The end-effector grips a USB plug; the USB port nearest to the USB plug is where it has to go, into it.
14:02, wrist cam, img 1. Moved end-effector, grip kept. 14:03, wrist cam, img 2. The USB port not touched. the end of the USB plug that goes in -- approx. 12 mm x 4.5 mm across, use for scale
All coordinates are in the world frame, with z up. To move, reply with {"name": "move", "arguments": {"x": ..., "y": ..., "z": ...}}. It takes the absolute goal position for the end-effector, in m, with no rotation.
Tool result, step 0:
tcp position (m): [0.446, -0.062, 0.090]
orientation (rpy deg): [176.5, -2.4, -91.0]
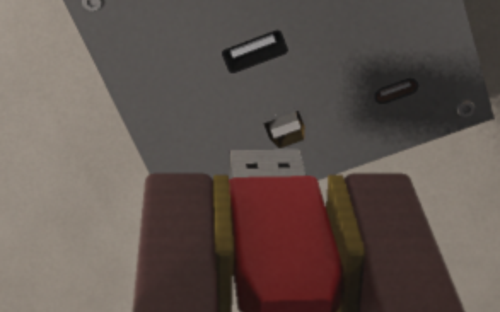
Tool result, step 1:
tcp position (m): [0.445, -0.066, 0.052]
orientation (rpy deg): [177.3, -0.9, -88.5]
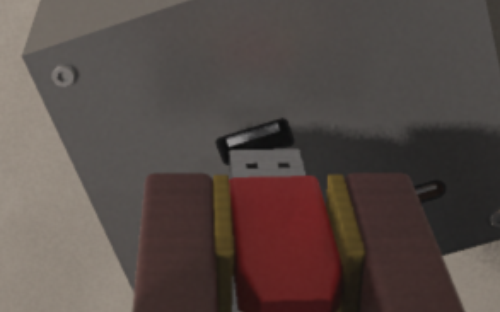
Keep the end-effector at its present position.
{"name": "move", "arguments": {"x": 0.445, "y": -0.066, "z": 0.052}}

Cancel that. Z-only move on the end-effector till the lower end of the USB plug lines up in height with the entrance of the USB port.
{"name": "move", "arguments": {"x": 0.445, "y": -0.066, "z": 0.044}}
